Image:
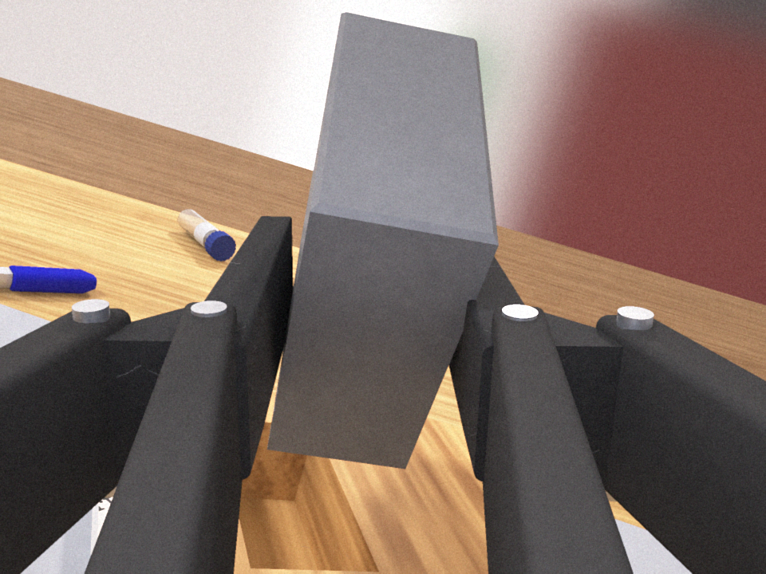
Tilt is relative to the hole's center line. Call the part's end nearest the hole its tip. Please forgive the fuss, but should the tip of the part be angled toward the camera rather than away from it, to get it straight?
Yes
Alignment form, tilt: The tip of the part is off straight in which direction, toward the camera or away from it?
The tip is off straight by 28° away from the camera.
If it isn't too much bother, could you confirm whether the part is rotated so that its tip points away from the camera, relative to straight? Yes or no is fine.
Yes
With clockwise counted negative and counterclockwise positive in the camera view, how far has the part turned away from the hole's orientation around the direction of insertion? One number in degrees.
-13°
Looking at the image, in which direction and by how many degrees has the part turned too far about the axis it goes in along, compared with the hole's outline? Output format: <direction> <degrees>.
clockwise 13
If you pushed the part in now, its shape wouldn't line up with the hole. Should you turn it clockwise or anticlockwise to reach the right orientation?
Turn it anticlockwise.
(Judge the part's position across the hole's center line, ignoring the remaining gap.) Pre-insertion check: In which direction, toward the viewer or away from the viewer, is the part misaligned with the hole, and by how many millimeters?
Toward the viewer, 6 mm
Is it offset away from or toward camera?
Toward
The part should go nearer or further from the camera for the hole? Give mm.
Further, 6 mm.
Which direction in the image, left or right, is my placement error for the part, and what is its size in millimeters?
Right, 4 mm
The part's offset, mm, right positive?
4 mm
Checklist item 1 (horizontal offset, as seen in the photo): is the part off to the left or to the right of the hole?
Right
